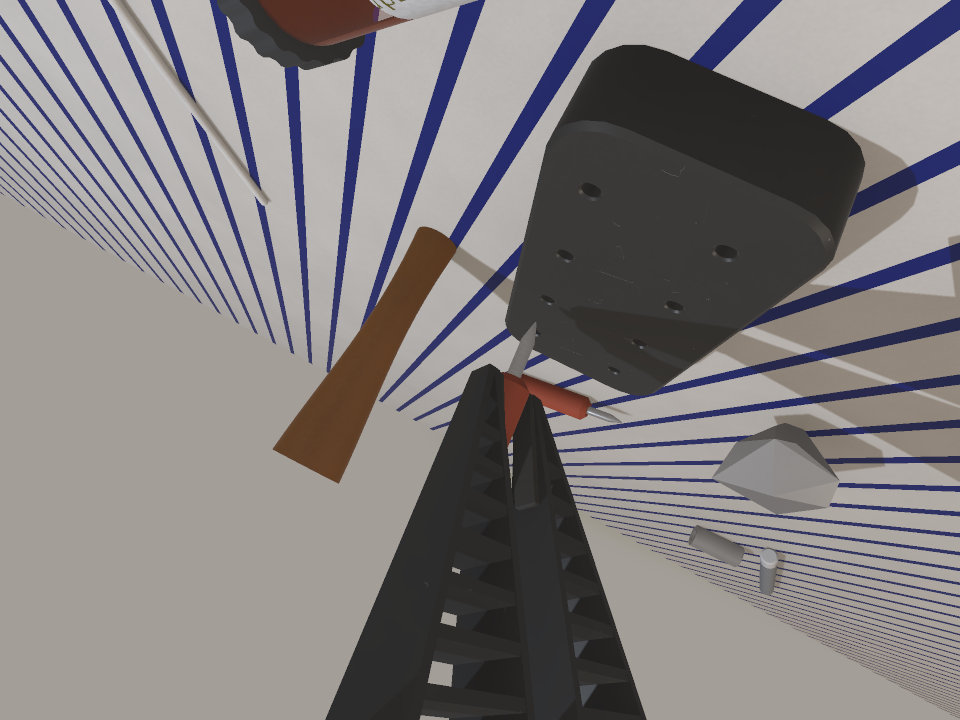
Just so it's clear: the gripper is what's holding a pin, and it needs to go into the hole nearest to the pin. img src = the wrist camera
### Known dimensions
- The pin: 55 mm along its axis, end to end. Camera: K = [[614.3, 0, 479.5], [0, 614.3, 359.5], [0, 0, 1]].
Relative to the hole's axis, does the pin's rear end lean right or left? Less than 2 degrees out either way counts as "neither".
Right

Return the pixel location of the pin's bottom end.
[535, 322]

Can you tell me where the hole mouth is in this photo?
[547, 300]

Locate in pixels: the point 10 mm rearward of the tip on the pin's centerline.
[520, 359]

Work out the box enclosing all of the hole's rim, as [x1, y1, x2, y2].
[540, 295, 554, 304]

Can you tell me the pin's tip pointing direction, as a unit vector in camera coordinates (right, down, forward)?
[0.39, -0.89, 0.24]

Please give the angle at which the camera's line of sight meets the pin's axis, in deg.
71

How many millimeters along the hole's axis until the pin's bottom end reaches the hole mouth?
6.6 mm

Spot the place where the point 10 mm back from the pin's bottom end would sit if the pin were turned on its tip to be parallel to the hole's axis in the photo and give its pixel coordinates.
[517, 358]

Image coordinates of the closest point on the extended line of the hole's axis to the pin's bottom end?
[536, 322]

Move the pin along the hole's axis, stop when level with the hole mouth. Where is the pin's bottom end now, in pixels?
[547, 300]
